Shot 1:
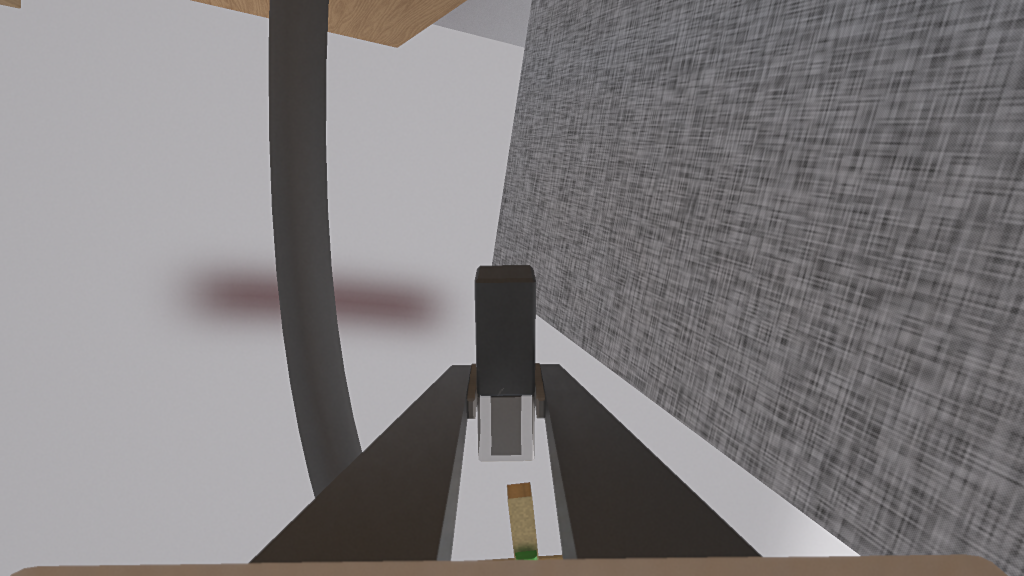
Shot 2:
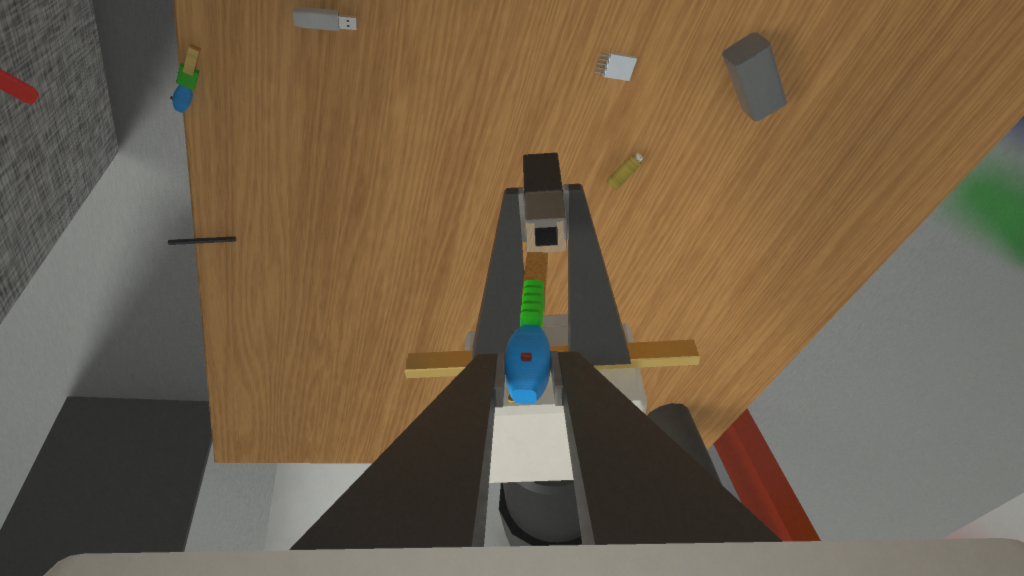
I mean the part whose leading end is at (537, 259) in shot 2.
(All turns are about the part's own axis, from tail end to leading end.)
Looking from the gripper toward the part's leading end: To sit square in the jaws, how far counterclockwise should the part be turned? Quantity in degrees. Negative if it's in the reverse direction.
0
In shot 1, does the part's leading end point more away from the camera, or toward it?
Toward
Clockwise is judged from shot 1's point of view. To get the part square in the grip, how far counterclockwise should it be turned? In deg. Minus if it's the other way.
0
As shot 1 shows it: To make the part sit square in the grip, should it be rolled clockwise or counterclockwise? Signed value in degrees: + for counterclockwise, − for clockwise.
0
